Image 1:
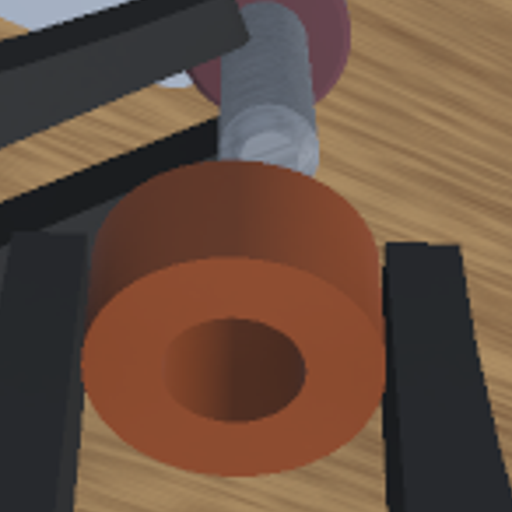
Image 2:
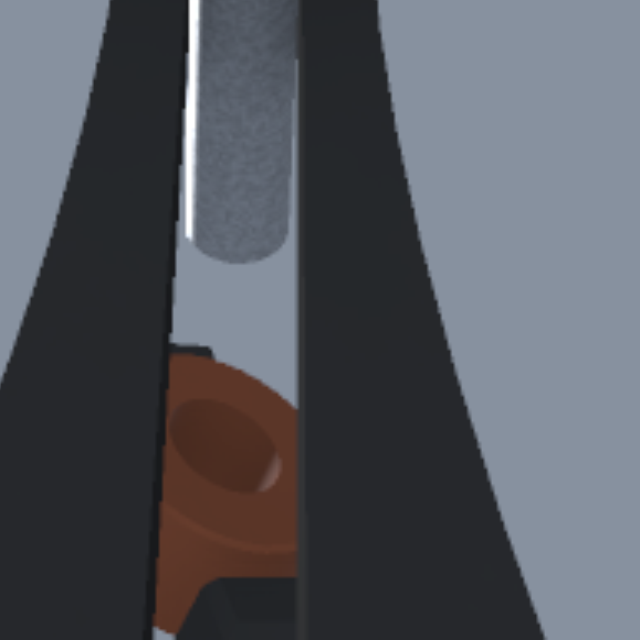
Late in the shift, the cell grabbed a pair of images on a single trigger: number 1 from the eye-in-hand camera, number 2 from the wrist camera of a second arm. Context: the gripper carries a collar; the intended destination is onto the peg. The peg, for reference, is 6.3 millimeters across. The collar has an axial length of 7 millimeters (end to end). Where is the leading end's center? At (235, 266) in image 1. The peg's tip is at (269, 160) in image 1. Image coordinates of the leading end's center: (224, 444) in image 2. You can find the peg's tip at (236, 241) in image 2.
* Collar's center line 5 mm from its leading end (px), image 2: (194, 506)
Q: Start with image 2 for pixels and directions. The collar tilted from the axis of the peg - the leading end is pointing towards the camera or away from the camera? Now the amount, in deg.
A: 9 deg away
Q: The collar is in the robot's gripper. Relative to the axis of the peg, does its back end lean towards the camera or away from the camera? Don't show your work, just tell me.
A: Towards
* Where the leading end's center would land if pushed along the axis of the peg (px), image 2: (229, 270)
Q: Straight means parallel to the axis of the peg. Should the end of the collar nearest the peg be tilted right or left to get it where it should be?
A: left
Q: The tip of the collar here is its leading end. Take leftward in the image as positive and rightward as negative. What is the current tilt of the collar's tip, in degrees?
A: -21°
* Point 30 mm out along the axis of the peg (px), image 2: (226, 589)
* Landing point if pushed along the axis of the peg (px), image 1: (236, 178)
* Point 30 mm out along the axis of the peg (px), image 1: (278, 369)
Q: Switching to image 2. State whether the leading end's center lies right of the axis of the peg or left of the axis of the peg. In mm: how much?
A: 0 mm
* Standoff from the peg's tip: 14 mm
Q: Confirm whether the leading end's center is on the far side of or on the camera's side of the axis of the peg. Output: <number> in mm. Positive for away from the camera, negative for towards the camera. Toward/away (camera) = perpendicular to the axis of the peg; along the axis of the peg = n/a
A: -2
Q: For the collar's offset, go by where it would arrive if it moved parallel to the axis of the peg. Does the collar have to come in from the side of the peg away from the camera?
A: No
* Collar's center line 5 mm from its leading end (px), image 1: (234, 335)
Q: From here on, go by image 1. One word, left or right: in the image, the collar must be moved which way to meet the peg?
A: right
